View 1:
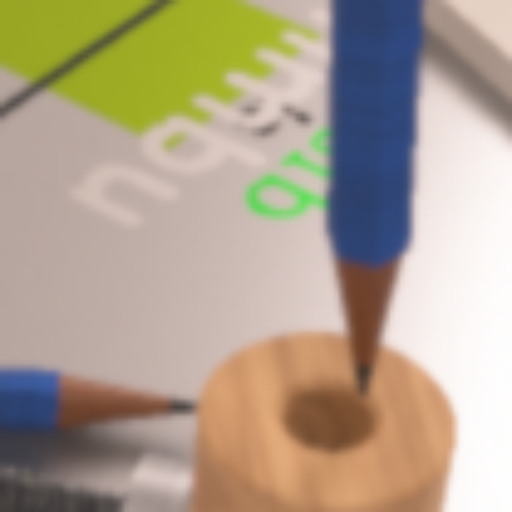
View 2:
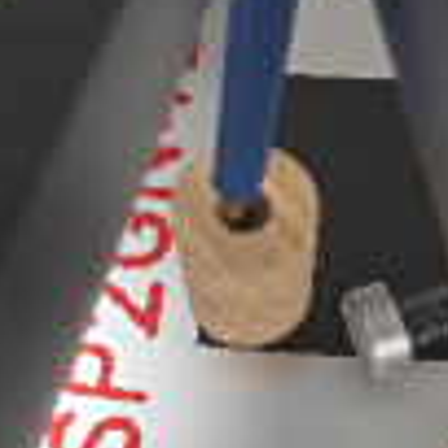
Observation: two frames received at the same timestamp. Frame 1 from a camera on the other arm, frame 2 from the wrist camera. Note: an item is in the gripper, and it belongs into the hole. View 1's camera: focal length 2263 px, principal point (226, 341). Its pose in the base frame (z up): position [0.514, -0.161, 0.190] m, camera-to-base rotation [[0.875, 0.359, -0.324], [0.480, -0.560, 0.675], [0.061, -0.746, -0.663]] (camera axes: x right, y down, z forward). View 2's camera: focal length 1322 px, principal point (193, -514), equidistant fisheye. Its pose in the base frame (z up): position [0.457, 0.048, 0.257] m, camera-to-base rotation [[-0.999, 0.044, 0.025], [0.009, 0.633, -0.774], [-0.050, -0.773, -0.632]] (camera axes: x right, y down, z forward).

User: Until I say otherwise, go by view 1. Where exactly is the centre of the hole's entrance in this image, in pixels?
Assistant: (328, 414)
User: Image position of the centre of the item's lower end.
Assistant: (362, 394)
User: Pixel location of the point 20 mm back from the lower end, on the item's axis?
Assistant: (369, 218)
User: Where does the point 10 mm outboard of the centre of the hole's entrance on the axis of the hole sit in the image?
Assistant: (339, 331)
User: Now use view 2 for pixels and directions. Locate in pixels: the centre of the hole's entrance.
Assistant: (243, 207)
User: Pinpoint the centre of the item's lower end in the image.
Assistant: (231, 221)
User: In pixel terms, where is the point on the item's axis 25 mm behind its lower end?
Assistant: (240, 164)
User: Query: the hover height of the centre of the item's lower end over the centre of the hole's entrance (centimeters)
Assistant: 0.12
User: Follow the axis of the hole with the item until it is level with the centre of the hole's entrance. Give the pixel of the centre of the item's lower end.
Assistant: (231, 223)
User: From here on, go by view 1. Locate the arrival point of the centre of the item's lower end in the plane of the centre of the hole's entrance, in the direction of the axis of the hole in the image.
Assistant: (361, 404)
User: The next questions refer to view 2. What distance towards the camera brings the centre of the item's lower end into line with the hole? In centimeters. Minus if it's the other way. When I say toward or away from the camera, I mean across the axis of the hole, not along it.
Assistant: -0.27
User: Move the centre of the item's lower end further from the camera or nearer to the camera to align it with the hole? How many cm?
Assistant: 0.27 cm further
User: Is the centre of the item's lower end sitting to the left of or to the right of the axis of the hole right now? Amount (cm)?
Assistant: 0.20 cm left
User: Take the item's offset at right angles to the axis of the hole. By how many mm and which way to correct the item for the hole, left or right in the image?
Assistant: 2.0 mm right
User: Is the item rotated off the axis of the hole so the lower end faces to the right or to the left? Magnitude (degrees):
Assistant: 4° left
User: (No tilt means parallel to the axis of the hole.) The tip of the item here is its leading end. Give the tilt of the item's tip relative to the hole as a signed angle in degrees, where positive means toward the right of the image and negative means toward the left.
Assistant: -4°
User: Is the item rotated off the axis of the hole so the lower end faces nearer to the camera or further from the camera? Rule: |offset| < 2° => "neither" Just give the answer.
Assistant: neither
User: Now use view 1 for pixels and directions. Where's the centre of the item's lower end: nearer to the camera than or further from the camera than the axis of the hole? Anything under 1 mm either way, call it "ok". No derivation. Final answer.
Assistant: Further
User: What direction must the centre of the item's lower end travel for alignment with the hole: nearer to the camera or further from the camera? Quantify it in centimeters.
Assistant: 0.19 cm nearer
